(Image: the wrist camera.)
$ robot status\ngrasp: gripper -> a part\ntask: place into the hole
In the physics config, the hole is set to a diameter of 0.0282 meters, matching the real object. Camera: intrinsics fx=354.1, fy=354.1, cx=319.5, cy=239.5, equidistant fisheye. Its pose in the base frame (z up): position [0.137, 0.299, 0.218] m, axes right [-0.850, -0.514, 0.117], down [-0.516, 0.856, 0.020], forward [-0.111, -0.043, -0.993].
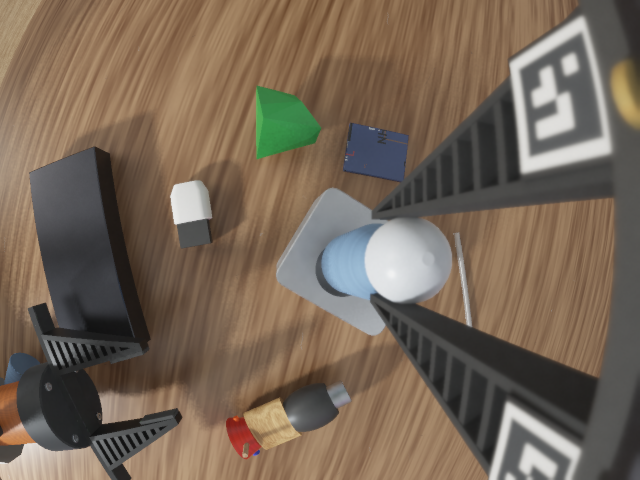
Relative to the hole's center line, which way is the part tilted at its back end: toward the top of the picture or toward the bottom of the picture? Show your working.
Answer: Leading end at [350, 263]
50 mm back along its center line: [389, 261]
If it were straight, that would be at [381, 276]
The difference has a component of 14.9 px toward the top of the picture
At about 3.05 px/mm, that's 14.9 / 3.05 = 4.9 mm
Its back end leans asin(4.9 / 50) = 6° that way, so its leading end points toward the bottom of the picture
=> Up
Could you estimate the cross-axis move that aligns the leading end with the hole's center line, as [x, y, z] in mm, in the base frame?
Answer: [-1.0, 3.9, 0.0]
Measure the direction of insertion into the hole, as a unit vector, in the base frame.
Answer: [0.00, 0.00, -1.00]
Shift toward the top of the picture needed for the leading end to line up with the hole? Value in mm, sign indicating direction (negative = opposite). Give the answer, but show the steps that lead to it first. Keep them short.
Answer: Leading end at [350, 263], hole at [343, 269]
Gap along the axis ≈ 12.4 mm
Pushed straight in, it lands at [345, 261]
Its miss has a component of 7.7 px toward the top of the picture
Scale that way ≈ 2.0 px/mm
Offset = 7.7 / 2.0 = 3.8 mm
=> -3.8
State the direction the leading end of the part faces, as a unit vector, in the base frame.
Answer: [-0.01, 0.11, -0.99]
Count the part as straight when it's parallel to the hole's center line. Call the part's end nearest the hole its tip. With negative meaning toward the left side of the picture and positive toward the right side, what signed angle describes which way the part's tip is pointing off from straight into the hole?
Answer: -3°
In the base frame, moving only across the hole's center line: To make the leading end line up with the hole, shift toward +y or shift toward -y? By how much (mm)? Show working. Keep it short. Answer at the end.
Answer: Move to the right ≈ -1.2 mm, along [-0.86, -0.52, 0.00]
Move toward the bottom of the picture ≈ 3.9 mm, along [-0.52, 0.86, 0.00]
y: -1.2 × -0.52 + 3.9 × 0.86 = 4.0 mm
=> +y, 4.0 mm
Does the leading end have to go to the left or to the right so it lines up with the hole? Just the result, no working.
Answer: Left
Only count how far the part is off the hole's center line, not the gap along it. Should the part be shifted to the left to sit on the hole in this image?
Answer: Yes
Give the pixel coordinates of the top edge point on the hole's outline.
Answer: [343, 240]
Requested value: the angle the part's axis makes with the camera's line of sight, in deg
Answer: 15°
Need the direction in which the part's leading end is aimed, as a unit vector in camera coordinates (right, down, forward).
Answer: [-0.17, 0.08, 0.98]
